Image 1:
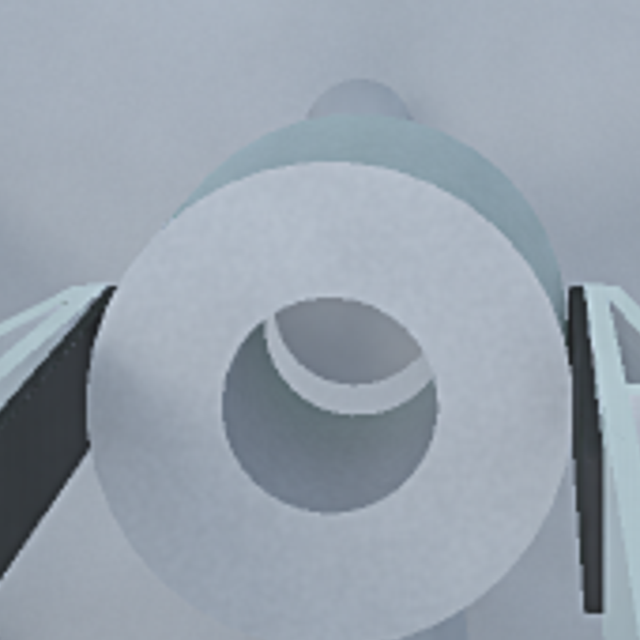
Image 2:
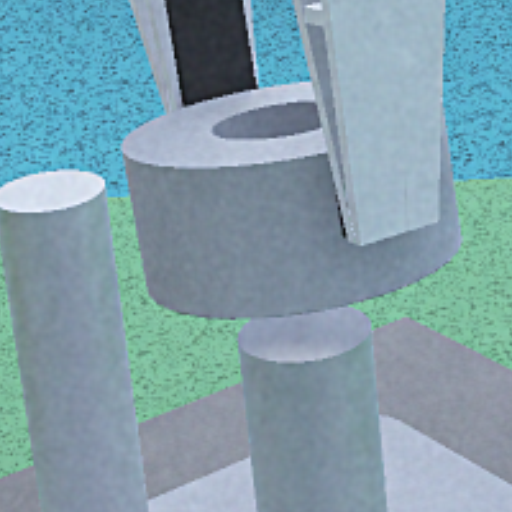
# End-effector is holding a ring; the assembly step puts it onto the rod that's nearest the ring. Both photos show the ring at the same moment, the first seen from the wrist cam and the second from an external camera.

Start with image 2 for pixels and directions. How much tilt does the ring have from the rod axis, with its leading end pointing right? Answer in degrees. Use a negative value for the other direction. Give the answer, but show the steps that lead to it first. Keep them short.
Leading end at [305, 262]
10 mm back along its center line: [291, 177]
If it were straight, that would be at [297, 179]
The difference has a component of 5.1 px left
At about 9.04 px/mm, that's 5.1 / 9.04 = 0.6 mm
Its back end leans asin(0.6 / 10) = 3° that way, so its leading end points right
So: +3

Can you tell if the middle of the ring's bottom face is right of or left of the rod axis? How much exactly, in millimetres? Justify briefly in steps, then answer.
Leading end at [305, 262], rod at [304, 331]
Gap along the axis ≈ 8.3 mm
Pushed straight on, it lands at [311, 328]
Its miss has a component of 7.7 px right
Scale that way ≈ 8.83 px/mm
Offset = 7.7 / 8.83 = 0.9 mm
So: Right, 0.9 mm

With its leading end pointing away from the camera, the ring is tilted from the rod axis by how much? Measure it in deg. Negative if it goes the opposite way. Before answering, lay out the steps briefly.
If it were straight, the ring would be seen about 66° from end-on
It's seen about 72° from end-on
Its back end leans 72 - 66 = 6° away from the camera, so its leading end points towards the camera
So: -6

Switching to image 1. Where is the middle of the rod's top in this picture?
[358, 301]

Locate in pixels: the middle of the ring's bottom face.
[357, 322]

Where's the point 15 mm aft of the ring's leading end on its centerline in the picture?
[333, 395]

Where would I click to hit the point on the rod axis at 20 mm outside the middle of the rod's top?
[359, 390]

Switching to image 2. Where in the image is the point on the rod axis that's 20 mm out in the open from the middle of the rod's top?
[288, 167]

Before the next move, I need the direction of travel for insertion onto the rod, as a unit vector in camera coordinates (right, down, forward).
[0.06, 0.94, 0.33]

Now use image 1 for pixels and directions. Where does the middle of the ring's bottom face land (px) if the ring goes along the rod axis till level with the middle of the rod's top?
[357, 289]

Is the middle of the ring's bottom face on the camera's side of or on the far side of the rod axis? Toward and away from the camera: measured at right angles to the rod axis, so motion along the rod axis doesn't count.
Camera's side
